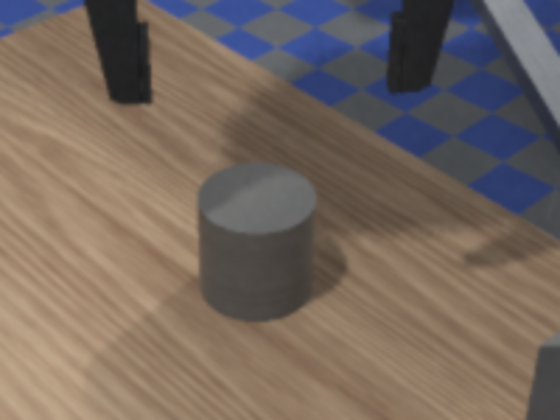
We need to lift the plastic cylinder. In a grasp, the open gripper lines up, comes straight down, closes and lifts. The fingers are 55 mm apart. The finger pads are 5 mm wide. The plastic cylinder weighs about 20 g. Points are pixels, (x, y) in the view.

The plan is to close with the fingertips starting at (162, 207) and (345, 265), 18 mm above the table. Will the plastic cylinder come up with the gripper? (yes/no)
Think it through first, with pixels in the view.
Way in: clear.
The fingers overlap it by 12 mm from their tips.
Width at the pads: 30 mm
Once gripped, the pads press on it head-on.
Weight: about 20 g
Center of mass: (256, 242), 1 mm horizontally from the middle of where it's gripped
The pads can hold that.
Answer: yes
